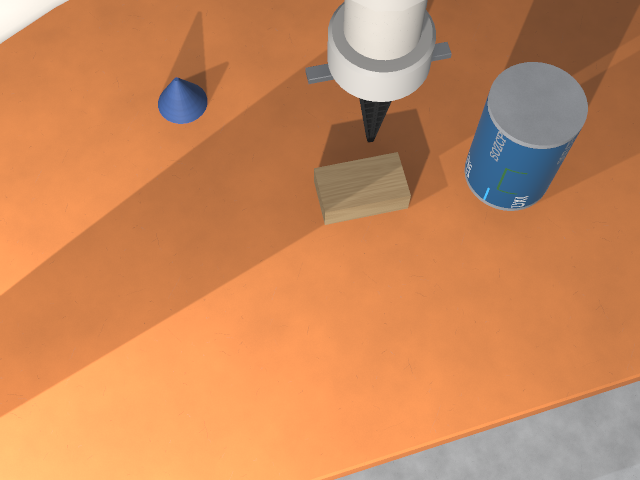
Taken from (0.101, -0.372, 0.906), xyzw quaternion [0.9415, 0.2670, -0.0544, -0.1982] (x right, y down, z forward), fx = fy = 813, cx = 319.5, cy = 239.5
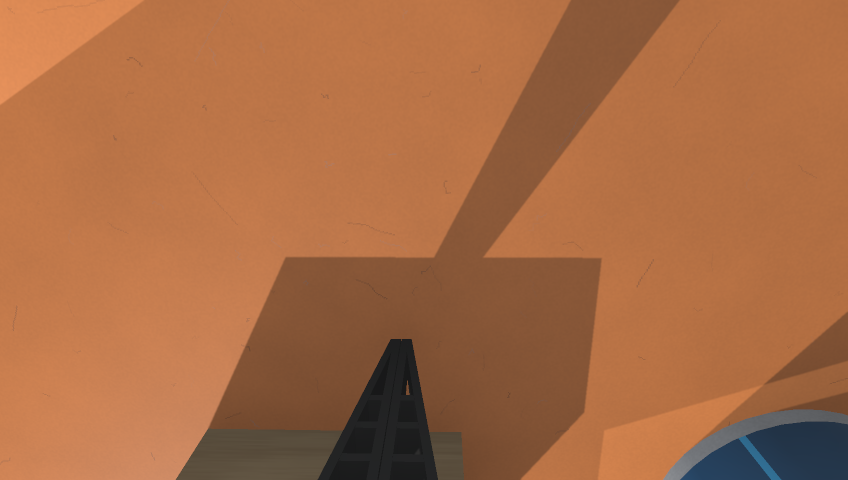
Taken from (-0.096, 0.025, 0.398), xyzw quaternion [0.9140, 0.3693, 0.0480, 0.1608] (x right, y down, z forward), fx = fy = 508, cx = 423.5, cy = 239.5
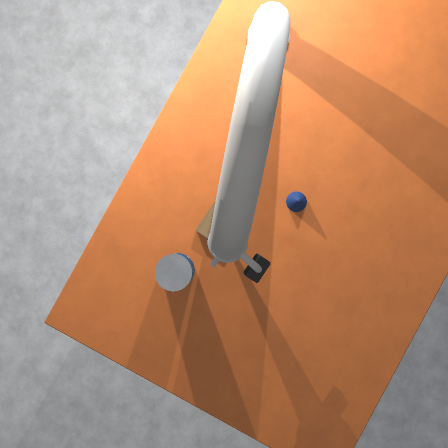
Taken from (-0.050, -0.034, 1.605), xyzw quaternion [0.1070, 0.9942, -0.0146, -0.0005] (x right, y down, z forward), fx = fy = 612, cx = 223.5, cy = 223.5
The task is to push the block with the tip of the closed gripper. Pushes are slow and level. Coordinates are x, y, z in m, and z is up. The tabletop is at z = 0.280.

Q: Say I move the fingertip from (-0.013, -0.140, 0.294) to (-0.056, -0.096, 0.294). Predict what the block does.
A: It slides, and turns clockwise by about 35° (seen from above).
